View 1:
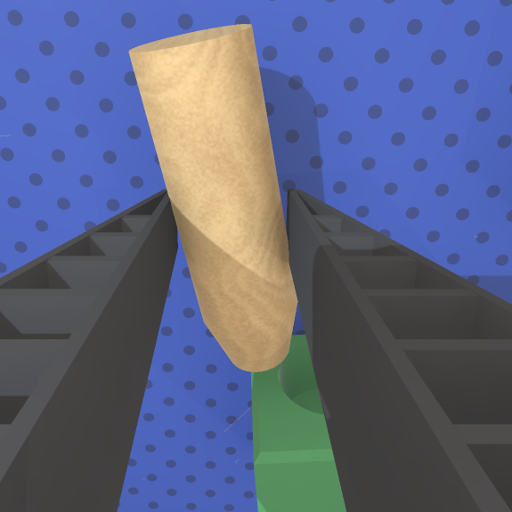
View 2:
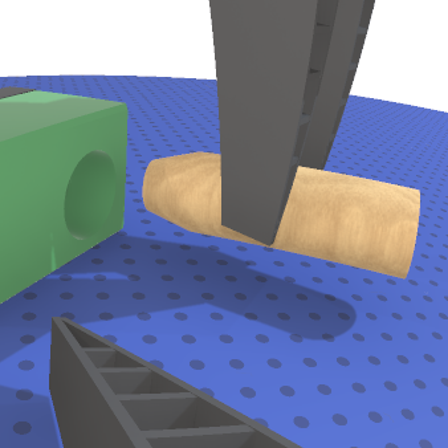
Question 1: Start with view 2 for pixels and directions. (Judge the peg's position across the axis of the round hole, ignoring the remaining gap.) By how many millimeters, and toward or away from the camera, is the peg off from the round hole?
19.3 mm away from the camera.

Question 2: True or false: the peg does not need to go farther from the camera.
True

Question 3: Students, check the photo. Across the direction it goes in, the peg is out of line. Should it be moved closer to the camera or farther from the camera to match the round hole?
Closer

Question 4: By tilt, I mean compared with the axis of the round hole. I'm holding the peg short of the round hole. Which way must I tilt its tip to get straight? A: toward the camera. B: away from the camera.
B

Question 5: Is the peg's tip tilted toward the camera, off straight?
Yes.

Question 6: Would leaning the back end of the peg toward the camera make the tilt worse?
No

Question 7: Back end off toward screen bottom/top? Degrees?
Toward screen top, 6.6°

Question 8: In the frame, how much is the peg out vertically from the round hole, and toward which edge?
9.2 mm, toward the top edge
